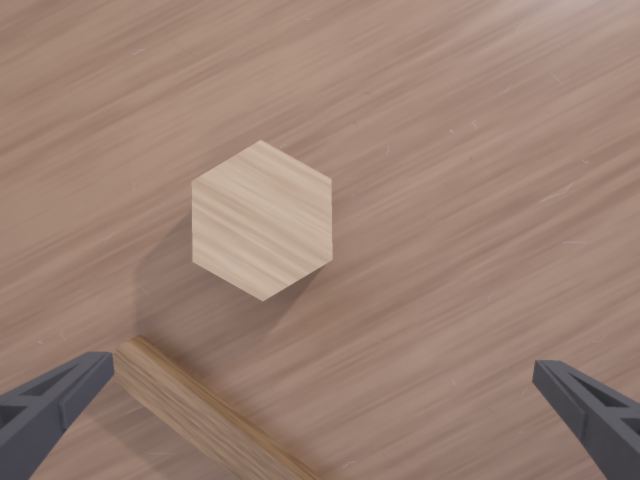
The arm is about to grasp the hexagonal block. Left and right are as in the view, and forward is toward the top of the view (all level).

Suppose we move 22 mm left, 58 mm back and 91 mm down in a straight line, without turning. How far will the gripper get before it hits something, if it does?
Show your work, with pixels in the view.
Path of the gripper's tip: (322, 366) to (274, 438)
Height above the table: 124 mm to 33 mm
Nothing is in the way.
Answer: All the way
